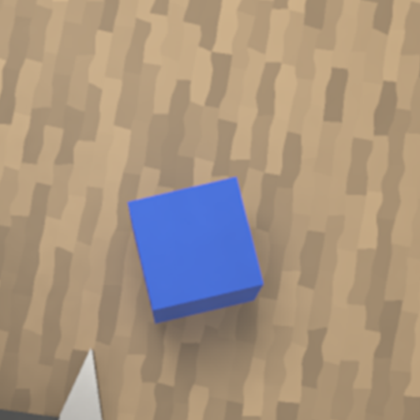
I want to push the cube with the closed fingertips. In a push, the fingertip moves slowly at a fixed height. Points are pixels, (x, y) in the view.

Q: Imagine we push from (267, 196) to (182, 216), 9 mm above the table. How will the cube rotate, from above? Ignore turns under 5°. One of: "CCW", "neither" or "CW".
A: CCW

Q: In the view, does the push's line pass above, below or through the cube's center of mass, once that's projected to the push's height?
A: Above it

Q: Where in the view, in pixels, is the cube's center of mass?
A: (193, 253)

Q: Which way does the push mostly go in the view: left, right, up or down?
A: left
